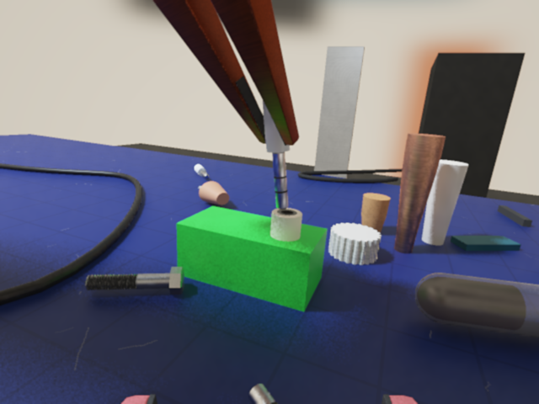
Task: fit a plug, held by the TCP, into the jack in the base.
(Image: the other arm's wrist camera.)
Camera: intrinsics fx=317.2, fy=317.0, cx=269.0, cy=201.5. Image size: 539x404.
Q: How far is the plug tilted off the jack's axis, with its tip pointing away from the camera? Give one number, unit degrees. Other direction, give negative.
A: 2

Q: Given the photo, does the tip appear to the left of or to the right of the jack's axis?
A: left

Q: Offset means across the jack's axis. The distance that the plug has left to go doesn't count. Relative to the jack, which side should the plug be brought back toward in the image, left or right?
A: Right

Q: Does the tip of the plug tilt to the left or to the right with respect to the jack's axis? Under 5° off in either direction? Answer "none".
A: right

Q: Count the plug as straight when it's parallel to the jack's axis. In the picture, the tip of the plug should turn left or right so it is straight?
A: left

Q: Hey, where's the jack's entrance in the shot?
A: (287, 212)

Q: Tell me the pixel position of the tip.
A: (282, 208)

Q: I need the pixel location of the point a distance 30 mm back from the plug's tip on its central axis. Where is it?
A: (278, 150)

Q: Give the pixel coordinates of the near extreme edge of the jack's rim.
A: (287, 214)

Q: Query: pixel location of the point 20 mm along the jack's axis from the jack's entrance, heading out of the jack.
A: (290, 175)

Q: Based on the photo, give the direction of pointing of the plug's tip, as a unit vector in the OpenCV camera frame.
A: [0.08, 0.95, 0.31]

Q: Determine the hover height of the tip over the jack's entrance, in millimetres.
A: 2.8 mm

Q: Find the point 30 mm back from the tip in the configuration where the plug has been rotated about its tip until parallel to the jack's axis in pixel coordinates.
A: (287, 150)

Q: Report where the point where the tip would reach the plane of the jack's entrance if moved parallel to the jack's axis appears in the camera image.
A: (282, 213)
